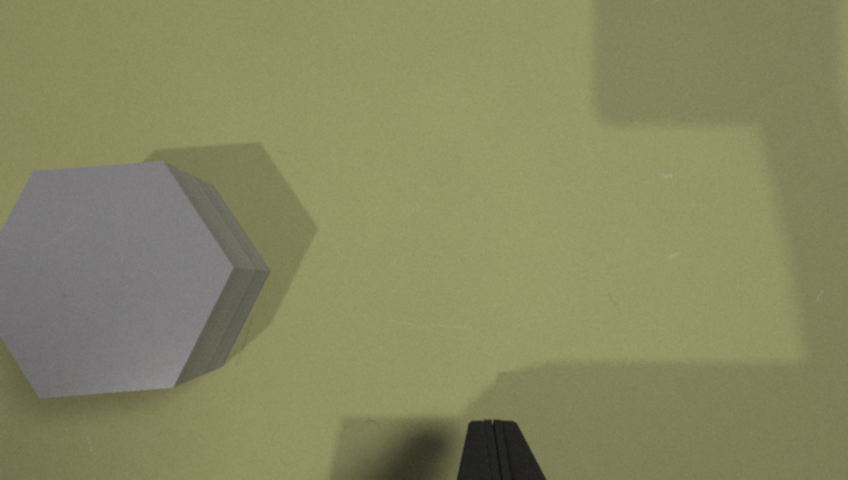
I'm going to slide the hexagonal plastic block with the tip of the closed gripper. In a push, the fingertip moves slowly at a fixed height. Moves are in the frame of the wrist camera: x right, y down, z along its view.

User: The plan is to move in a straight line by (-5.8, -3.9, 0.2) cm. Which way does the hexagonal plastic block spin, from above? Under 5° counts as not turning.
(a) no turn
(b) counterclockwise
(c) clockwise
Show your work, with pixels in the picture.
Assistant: The push goes from (491, 429) to (141, 192).
In the picture, it goes mostly left.
The center of mass is at (137, 278). Projected to the push's height, it's at (129, 278).
The push's line passes above the center of mass.
Pushing left, above the center of mass, turns it counterclockwise.
Answer: b
